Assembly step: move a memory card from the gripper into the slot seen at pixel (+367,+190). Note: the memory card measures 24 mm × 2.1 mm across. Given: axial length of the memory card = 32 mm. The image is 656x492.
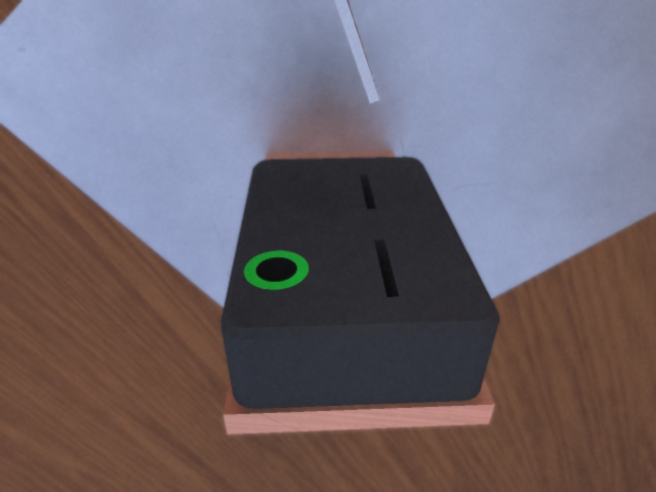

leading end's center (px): [370, 85]
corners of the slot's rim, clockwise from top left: [359, 174], [367, 174], [376, 209], [367, 209]
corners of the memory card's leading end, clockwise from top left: [362, 72], [370, 68], [379, 100], [370, 104]
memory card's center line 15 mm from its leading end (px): [348, 18]
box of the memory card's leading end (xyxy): [362, 68, 379, 104]
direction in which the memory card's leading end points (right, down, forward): [0.37, 0.76, 0.54]
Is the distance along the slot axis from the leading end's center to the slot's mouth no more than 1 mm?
no
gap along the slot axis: 4.37 cm
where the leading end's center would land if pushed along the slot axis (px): [363, 242]
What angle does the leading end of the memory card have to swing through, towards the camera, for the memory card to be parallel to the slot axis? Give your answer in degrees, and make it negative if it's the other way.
4
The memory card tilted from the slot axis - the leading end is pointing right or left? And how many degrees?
right, 21°
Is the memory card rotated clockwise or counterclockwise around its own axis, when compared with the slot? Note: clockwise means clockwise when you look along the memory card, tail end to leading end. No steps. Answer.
clockwise
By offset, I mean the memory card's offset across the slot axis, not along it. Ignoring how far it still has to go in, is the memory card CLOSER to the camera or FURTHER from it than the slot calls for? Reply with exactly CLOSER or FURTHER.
CLOSER
